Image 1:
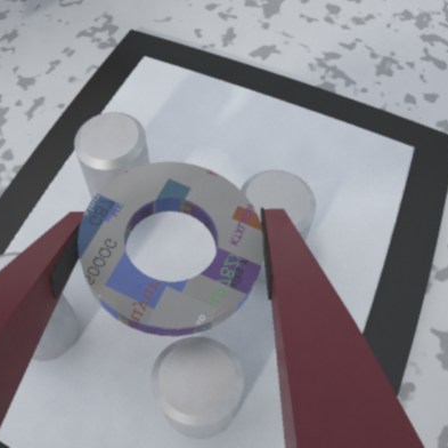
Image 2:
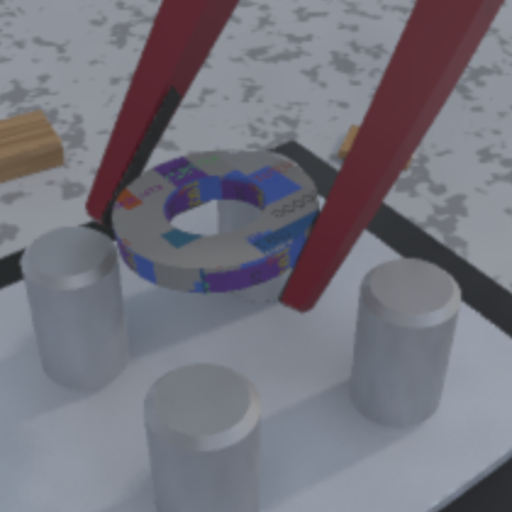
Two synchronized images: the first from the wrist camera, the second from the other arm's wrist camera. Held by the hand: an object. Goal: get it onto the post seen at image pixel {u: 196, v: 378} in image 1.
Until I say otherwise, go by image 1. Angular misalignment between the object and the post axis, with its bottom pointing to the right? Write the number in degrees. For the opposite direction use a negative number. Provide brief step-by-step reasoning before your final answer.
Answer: Bottom at (170, 250)
10 mm back along its center line: (171, 231)
If it were straight, that would be at (168, 231)
The difference has a component of 3.6 px to the right
At about 4.31 px/mm, that's 3.6 / 4.31 = 0.8 mm
Its rear end leans asin(0.8 / 10) = 5° that way, so its bottom points to the left
=> -5
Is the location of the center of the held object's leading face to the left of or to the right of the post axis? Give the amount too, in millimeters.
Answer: Left, 1.6 mm
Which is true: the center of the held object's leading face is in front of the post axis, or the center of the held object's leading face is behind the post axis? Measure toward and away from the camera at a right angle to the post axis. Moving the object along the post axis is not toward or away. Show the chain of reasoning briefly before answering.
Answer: Image 1: bottom at (170, 250), post at (196, 378)
Image 2: bottom at (217, 228), post at (260, 170)
Let g be the gap along the axis, d the offset away from image 1's camera, and s the offset to the right in image 1
s ≈ -1.6 mm
In image 1 it looks 31.9 mm out along the axis: 0.21 g + 0.98 d + 0.03 s = 31.9
In image 2 it looks -12.7 mm out along the axis: 0.83 g - 0.53 d + 0.19 s = -12.7
Solving: g = 5.2 mm, d = 31.5 mm
=> Behind
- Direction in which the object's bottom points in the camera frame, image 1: [-0.13, 0.57, 0.81]
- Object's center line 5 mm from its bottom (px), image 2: (215, 209)
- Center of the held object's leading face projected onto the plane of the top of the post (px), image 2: (218, 246)
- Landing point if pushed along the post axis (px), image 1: (172, 259)
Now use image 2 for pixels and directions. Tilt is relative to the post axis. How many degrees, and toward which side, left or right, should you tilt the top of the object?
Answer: 4 degrees, right
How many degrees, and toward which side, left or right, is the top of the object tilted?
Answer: 4 degrees, left
